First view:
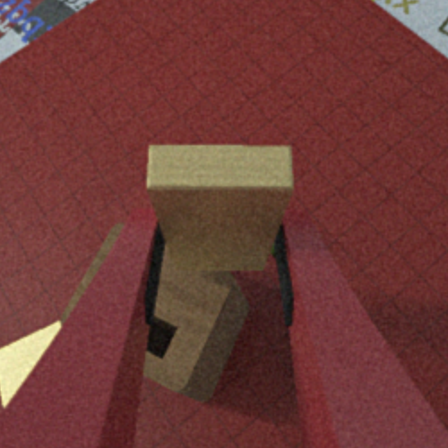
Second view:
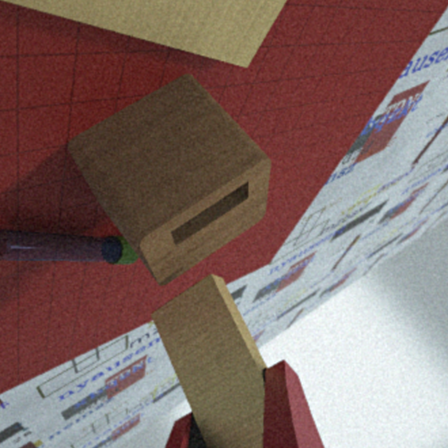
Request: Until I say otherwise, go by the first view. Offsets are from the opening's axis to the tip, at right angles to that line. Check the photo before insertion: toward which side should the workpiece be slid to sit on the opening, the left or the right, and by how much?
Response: The left, 28.3 mm
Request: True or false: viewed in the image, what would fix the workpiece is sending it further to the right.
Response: False
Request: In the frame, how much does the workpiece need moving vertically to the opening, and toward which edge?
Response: 17.4 mm, toward the bottom edge
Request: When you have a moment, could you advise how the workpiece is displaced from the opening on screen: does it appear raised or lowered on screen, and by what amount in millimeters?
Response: Raised, 17.4 mm
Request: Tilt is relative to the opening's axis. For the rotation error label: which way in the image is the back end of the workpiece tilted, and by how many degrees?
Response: Right, 10°
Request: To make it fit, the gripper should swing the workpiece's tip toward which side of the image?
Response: Right
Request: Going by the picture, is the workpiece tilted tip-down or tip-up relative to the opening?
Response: tip-up
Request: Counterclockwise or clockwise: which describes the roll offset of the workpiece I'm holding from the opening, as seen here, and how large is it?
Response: Counterclockwise, 25°.
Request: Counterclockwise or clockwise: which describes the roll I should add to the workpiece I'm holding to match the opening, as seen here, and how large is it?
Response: Clockwise, 25°.
